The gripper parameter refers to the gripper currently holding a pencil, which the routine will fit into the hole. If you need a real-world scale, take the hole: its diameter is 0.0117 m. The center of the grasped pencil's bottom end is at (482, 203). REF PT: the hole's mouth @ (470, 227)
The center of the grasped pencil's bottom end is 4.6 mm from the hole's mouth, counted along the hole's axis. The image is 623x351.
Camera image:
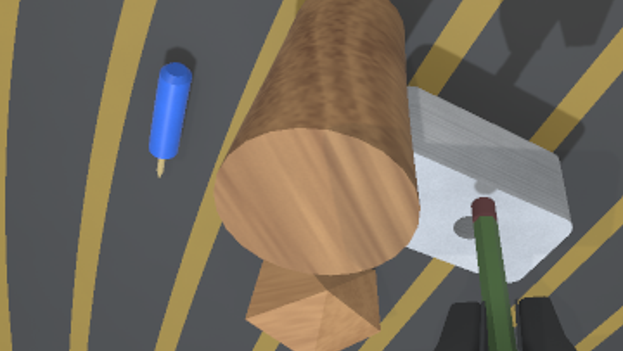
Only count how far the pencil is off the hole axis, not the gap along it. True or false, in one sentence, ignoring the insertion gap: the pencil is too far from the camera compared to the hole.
False, it is not too far from the camera.
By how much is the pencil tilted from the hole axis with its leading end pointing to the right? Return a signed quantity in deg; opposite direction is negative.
-2
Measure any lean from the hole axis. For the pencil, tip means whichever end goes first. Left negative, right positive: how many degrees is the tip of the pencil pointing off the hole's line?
-2°
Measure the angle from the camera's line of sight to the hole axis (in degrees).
48
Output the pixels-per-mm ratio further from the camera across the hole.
2.0
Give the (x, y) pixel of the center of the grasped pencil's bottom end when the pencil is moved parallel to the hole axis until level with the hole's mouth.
(482, 192)
